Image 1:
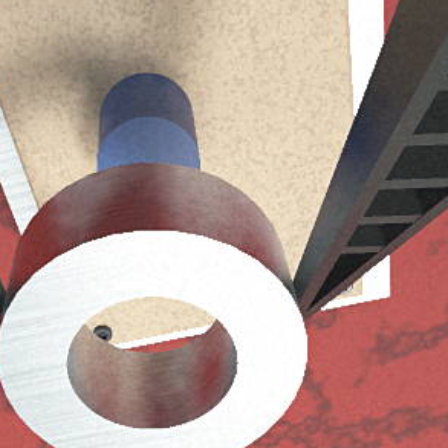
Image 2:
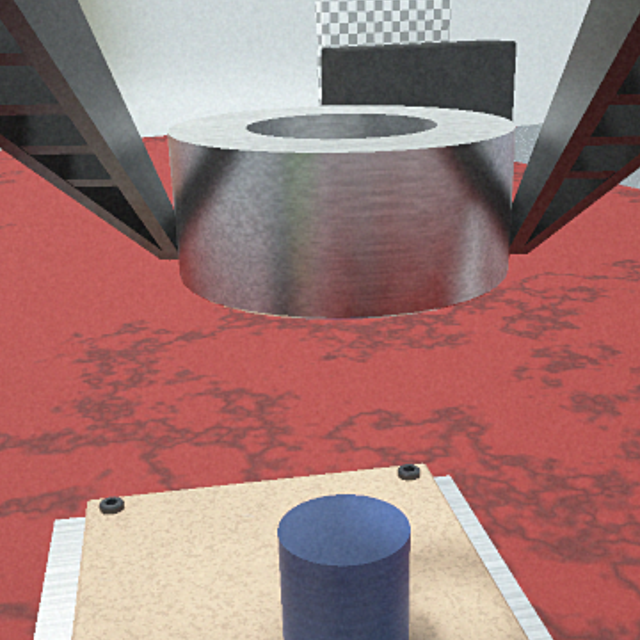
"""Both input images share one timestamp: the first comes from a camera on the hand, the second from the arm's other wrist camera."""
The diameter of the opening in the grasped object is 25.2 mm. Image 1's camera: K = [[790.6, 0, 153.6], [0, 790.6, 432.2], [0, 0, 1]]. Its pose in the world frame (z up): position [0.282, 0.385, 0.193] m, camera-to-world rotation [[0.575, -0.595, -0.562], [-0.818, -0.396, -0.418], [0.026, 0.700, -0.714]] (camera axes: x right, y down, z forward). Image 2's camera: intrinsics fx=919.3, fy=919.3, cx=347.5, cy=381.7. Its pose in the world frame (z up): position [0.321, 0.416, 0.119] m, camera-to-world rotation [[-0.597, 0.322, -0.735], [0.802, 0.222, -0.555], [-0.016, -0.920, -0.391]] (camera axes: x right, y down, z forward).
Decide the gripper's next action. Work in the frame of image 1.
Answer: It's lined up and straight, so push it straight on.

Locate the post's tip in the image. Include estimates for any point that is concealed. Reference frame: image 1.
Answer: (148, 168)

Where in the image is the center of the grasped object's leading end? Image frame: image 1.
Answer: (149, 292)

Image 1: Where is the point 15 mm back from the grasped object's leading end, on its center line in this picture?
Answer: (151, 349)

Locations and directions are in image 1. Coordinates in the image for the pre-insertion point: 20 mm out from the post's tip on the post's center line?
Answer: (151, 218)

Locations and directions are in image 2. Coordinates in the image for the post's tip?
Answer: (343, 527)

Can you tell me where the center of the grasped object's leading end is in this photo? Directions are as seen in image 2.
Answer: (344, 267)

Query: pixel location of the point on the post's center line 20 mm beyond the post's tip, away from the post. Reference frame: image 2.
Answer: (341, 411)

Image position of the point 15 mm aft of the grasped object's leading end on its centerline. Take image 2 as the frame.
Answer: (342, 158)

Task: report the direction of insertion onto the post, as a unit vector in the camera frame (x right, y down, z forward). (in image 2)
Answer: [0.02, 0.92, 0.39]

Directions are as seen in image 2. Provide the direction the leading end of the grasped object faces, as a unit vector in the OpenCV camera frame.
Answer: [0.02, 0.92, 0.39]

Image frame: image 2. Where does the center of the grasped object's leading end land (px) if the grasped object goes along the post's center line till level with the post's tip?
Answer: (348, 522)

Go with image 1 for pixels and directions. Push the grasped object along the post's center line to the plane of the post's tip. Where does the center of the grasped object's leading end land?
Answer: (145, 174)
